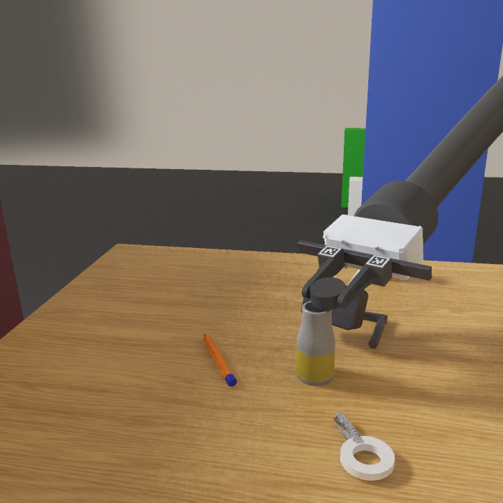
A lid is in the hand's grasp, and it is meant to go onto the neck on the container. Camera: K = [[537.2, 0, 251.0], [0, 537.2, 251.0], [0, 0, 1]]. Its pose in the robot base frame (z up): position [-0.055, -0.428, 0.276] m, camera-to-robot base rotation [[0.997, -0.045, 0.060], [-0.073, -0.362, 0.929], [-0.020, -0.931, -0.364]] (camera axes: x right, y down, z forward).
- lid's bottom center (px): (328, 299)
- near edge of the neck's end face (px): (316, 313)
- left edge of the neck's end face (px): (302, 306)
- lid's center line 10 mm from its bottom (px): (327, 290)
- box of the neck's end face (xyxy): [302, 300, 331, 313]
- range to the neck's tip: 45.7 cm
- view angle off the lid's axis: 55°
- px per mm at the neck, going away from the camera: 0.5
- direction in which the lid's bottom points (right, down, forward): [0.17, 0.86, 0.49]
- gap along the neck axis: 4.4 mm
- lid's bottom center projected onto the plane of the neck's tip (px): (328, 304)
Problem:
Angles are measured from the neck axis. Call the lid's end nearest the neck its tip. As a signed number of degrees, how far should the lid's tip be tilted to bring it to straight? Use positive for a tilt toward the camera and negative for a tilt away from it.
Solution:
+9°
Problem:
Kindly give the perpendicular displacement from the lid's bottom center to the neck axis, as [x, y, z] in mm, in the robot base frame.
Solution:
[-10.7, -3.4, 0.0]
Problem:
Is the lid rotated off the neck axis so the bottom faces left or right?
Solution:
right
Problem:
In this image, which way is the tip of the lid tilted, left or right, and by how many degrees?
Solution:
Right, 8 degrees
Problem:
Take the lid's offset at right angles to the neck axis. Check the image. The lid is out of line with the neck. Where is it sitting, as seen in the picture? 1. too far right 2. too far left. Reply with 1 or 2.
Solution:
1
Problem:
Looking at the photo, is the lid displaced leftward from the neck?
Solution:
No
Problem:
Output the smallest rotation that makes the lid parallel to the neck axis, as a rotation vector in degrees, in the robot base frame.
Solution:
[-8, 10, 0]
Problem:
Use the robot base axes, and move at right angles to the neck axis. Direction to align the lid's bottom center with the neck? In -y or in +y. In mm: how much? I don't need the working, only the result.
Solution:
-y, 3.4 mm
